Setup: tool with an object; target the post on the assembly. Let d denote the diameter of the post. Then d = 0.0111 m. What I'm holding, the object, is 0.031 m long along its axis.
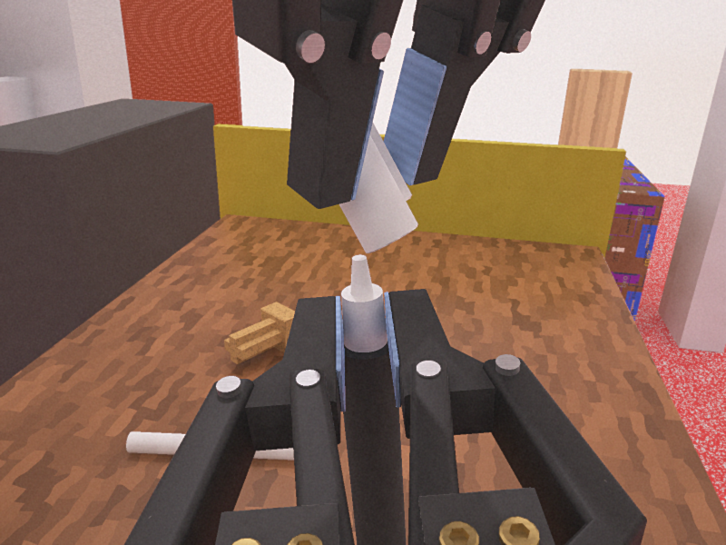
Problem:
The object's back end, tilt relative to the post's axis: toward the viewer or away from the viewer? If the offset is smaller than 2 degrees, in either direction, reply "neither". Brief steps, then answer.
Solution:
If it were straight, the object would be seen about 67° from end-on
It's seen about 84° from end-on
Its back end leans 84 - 67 = 17° away from the viewer, so its leading end points toward the viewer
Final answer: away

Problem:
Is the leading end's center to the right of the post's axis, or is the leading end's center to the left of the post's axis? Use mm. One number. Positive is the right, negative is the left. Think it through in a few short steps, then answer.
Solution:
Leading end at (392, 239), post at (359, 257)
Gap along the axis ≈ 4.0 mm
Pushed straight on, it lands at (393, 255)
Its miss has a component of 33.9 px to the right
Scale that way ≈ 4.25 px/mm
Offset = 33.9 / 4.25 = 8.0 mm
Final answer: 8.0

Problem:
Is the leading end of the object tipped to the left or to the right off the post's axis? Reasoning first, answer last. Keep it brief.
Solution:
Leading end at (392, 239)
10 mm back along its center line: (371, 201)
If it were straight, that would be at (390, 198)
The difference has a component of 18.6 px to the left
At about 4.39 px/mm, that's 18.6 / 4.39 = 4.2 mm
Its back end leans asin(4.2 / 10) = 25° that way, so its leading end points to the right
Final answer: right

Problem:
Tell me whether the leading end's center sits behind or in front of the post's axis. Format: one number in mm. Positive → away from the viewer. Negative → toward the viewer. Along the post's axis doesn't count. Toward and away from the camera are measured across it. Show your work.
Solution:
Leading end at (392, 239), post at (359, 257)
Gap along the axis ≈ 4.0 mm
Pushed straight on, it lands at (393, 255)
Its miss has a component of 0.5 px away from the viewer
Scale that way ≈ 1.74 px/mm
Offset = 0.5 / 1.74 = 0.3 mm
Final answer: 0.3

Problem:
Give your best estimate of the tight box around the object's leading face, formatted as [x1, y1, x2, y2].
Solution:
[366, 225, 418, 253]

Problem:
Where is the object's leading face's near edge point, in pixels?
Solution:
(389, 244)

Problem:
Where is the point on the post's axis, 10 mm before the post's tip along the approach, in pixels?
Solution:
(356, 217)

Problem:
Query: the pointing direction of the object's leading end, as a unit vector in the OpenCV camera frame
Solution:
[0.48, 0.87, 0.12]
